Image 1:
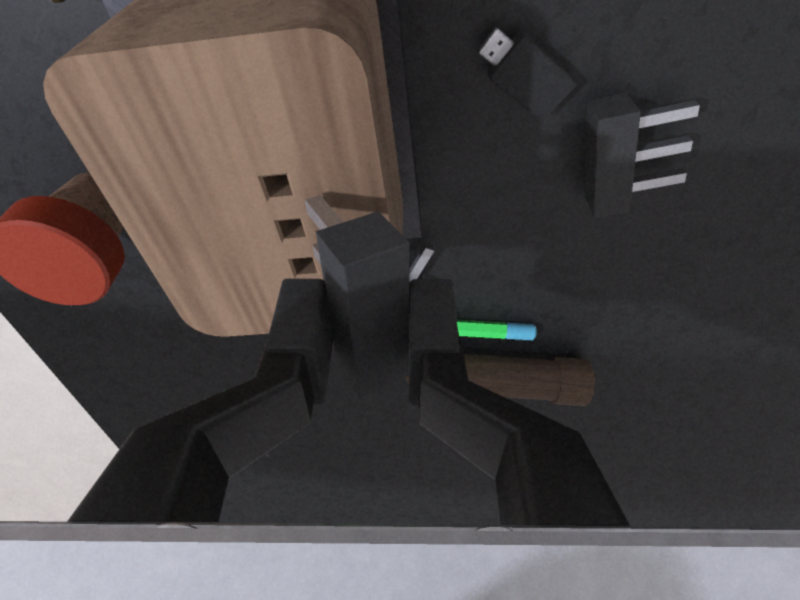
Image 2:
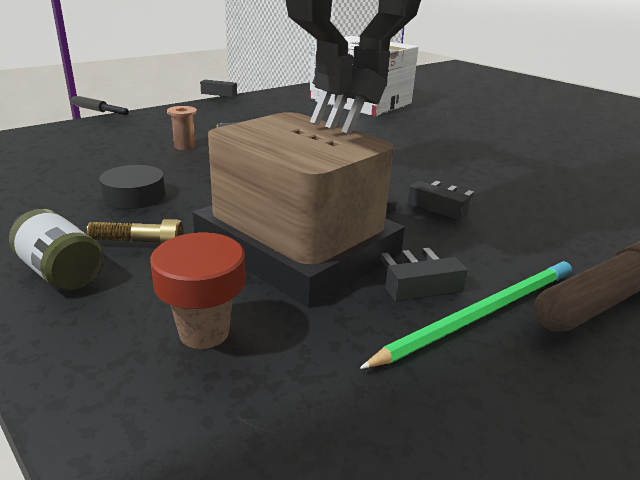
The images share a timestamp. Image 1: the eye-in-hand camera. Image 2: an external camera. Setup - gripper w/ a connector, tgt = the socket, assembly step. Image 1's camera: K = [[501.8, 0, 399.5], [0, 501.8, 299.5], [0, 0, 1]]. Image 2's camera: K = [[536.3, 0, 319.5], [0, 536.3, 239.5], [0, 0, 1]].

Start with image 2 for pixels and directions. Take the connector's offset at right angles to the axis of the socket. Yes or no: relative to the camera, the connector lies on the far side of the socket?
Yes
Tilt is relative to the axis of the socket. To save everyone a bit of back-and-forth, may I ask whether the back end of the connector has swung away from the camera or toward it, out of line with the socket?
Away
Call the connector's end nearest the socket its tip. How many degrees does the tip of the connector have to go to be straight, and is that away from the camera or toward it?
23°, away from the camera
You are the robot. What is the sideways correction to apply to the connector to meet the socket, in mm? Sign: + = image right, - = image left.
-7 mm
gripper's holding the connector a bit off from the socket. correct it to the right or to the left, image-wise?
to the left
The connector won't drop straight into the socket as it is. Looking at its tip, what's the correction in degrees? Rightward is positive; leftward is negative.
+20°
